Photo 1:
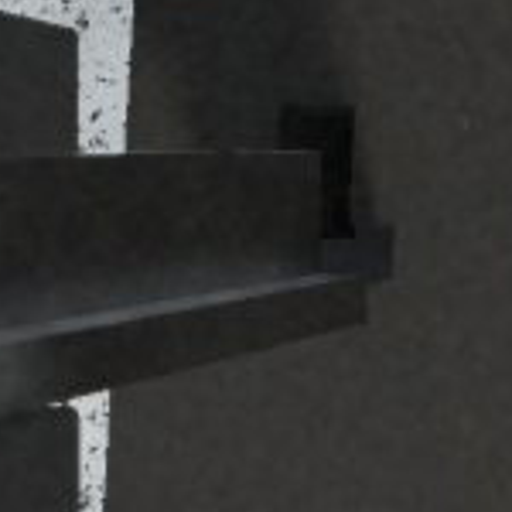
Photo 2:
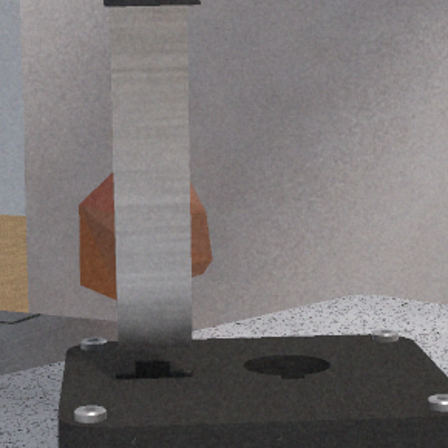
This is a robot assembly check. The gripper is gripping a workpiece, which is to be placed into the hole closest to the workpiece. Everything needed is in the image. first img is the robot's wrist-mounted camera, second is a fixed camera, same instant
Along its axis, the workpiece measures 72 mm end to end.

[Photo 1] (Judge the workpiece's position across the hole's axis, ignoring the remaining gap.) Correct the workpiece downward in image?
No
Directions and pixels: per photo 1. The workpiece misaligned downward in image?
Yes
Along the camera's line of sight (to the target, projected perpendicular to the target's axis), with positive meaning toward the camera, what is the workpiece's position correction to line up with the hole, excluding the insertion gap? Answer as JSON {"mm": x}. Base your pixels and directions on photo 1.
{"mm": -1.0}
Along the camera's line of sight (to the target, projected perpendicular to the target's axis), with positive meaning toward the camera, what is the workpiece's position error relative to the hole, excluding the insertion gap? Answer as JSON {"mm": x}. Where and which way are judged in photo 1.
{"mm": 1.0}
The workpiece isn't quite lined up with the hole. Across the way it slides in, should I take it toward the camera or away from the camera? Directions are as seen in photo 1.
away
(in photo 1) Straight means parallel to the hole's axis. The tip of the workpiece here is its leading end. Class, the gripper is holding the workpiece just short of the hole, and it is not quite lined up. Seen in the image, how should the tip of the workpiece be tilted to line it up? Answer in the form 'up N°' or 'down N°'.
down 6°
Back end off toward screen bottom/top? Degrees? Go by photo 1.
Toward screen bottom, 6°
